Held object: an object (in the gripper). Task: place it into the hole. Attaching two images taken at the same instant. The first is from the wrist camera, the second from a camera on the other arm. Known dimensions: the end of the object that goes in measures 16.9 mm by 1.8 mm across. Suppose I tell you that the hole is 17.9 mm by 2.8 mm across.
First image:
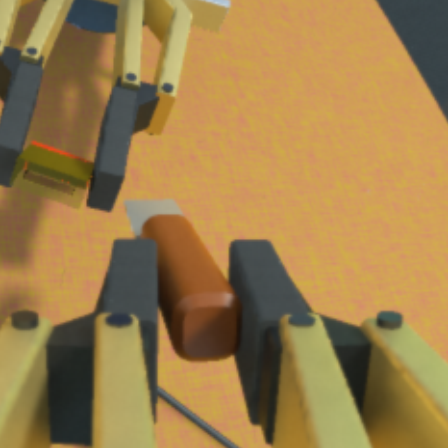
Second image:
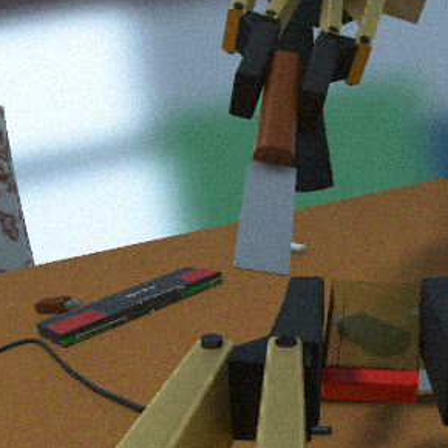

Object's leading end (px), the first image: [148, 200]
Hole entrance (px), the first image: [48, 183]
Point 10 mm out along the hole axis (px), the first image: [43, 190]
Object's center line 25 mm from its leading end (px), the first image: [157, 220]
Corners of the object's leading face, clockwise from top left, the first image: [123, 199], [172, 199], [172, 201], [123, 202]
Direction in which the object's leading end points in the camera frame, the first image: [-0.13, -0.14, 0.98]
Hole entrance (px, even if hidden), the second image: [376, 292]
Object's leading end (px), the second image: [260, 271]
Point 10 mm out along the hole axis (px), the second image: [378, 265]
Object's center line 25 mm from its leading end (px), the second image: [267, 208]
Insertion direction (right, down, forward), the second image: [-0.10, 0.71, -0.70]
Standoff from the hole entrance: 1.1 mm
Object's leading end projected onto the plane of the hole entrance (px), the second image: [260, 274]
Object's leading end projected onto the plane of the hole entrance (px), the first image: [148, 200]
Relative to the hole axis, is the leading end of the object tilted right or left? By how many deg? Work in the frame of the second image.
6° right
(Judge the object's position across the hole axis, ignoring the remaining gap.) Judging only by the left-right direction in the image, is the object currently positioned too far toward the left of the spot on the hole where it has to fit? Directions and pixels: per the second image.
Yes
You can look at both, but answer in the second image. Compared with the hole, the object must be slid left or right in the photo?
Right
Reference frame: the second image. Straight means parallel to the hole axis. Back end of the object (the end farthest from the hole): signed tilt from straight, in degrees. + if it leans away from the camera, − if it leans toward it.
-2°
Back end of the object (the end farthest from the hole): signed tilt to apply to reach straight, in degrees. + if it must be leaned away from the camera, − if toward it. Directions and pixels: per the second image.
2°
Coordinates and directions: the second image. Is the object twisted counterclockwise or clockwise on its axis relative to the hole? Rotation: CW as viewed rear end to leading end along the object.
Counterclockwise
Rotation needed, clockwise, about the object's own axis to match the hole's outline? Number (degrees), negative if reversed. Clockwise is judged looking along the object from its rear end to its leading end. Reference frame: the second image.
+18
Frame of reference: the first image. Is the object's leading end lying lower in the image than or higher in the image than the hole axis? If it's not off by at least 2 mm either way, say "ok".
Lower
